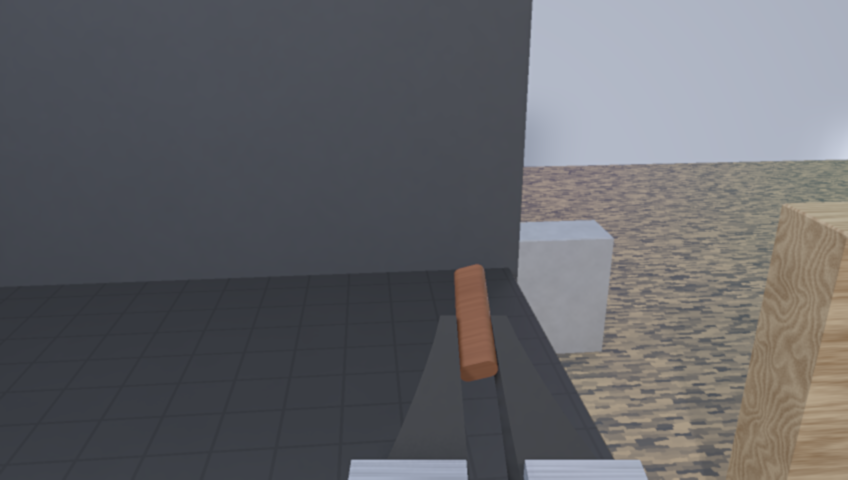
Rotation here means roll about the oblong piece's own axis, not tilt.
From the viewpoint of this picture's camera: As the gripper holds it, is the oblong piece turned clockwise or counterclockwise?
Counterclockwise
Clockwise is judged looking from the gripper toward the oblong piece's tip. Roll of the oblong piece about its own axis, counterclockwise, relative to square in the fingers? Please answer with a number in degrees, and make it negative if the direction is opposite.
17
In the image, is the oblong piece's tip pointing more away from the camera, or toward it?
Away
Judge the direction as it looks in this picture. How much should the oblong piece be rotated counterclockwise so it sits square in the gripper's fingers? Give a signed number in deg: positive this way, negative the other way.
-17
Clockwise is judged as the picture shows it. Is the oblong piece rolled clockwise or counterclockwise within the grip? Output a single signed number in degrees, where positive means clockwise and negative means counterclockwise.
-17
